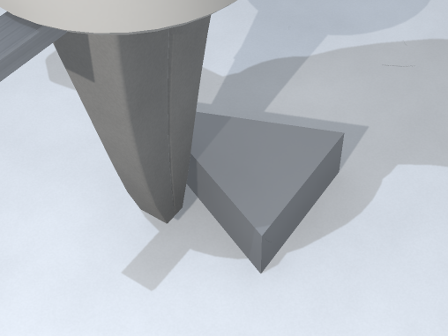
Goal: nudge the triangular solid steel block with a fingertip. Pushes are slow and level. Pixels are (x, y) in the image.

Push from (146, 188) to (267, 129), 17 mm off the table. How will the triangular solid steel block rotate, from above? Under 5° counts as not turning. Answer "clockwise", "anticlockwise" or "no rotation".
clockwise
